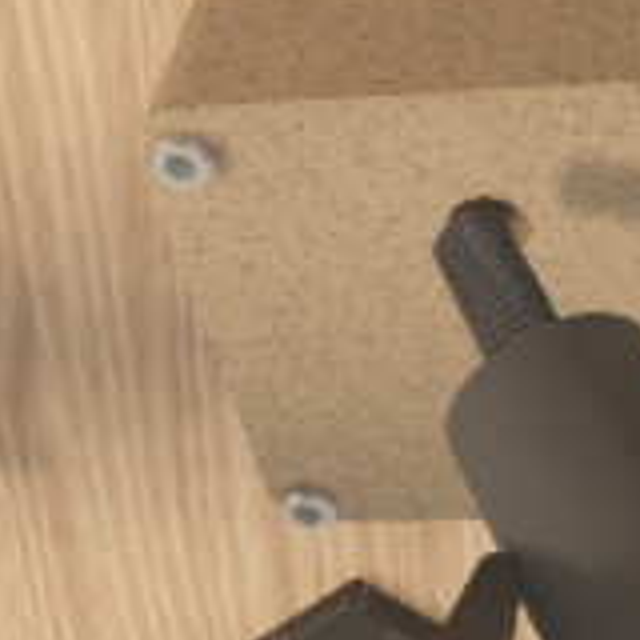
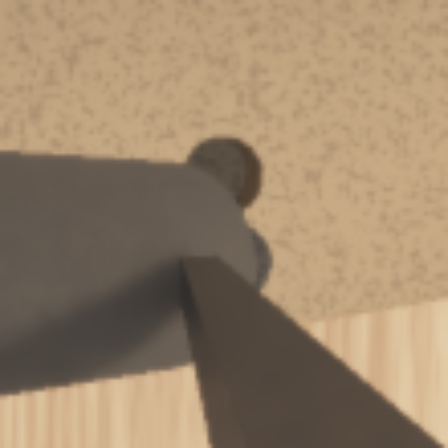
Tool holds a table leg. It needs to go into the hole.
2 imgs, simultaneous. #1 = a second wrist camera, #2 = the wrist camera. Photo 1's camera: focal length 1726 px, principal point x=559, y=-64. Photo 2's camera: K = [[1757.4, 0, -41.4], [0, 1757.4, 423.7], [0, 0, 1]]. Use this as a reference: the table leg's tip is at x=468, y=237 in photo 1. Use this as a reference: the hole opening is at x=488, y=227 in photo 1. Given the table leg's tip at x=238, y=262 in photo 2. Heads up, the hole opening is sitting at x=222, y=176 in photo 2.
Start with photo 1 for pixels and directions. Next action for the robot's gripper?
Tilt the table leg's rear end 29° left, pivoting on its leading end. Shift the table leg 1.8 mm right and 8.5 mm away from the camera. Then push it straight in.
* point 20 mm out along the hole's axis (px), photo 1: x=465, y=380
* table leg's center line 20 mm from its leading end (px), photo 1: x=553, y=397
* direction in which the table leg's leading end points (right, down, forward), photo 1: [-0.41, -0.59, 0.70]
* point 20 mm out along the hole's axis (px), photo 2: x=240, y=182
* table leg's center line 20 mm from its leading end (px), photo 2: x=155, y=266
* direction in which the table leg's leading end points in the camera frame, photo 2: [0.53, -0.10, 0.84]
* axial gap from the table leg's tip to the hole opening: 9.9 mm
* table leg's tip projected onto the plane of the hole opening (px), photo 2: x=230, y=255
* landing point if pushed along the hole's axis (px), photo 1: x=480, y=166
